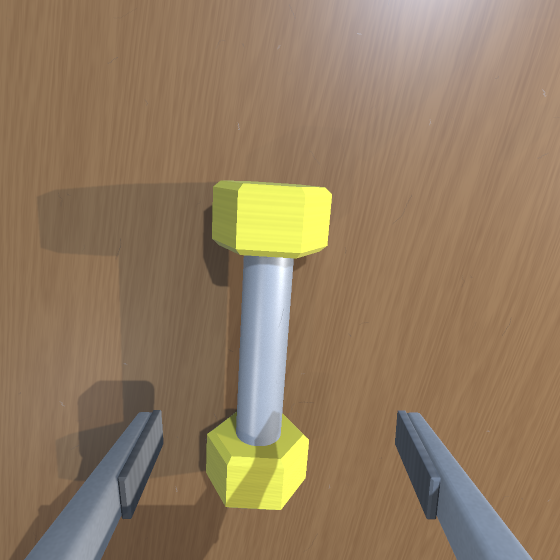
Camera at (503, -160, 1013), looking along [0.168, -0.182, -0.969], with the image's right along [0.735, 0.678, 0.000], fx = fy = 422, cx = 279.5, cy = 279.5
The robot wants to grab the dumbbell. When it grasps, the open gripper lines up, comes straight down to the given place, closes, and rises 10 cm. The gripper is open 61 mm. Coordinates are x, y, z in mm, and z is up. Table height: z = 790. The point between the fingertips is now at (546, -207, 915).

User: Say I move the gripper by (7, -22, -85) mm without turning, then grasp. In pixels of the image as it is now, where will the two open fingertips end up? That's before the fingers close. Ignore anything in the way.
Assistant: (192, 360) and (322, 360)

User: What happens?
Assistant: The fingers miss it, and close on air.

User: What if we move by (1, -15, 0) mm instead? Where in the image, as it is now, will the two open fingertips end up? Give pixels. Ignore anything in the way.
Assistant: (129, 463) and (356, 464)

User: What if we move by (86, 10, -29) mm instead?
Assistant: (389, 503) and (559, 503)
